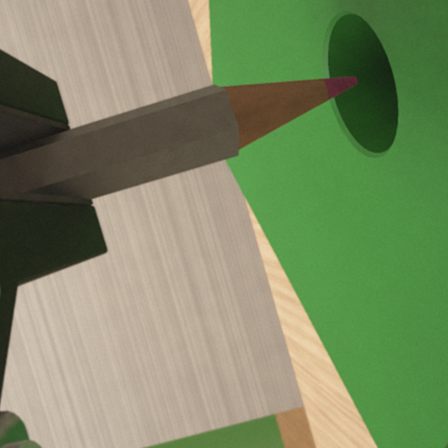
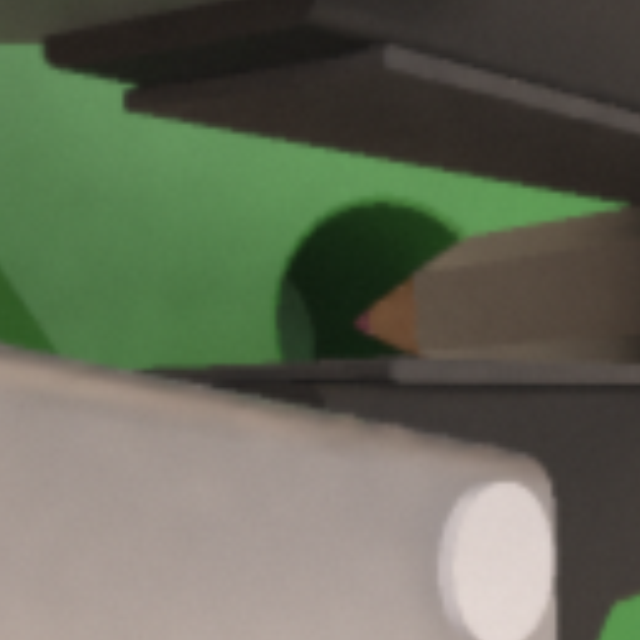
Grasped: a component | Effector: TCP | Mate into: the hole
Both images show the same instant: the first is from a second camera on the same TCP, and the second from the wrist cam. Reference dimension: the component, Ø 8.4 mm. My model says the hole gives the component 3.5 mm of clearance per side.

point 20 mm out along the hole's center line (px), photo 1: (178, 141)
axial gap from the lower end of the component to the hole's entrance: 1.1 mm
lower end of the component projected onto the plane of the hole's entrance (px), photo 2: (355, 324)
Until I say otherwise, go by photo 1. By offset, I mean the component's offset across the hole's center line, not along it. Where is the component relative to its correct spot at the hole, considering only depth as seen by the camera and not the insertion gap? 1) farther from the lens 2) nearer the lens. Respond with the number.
2
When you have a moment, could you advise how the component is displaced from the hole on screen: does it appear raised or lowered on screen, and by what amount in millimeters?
Raised, 0.7 mm
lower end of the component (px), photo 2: (363, 323)
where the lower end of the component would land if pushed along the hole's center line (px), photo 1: (366, 77)
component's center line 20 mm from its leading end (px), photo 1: (170, 136)
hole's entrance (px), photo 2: (393, 323)
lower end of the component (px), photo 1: (355, 80)
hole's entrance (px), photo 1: (357, 86)
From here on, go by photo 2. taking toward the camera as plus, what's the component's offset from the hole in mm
+2.6 mm
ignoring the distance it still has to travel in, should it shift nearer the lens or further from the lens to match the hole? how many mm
further from the lens, 2.6 mm
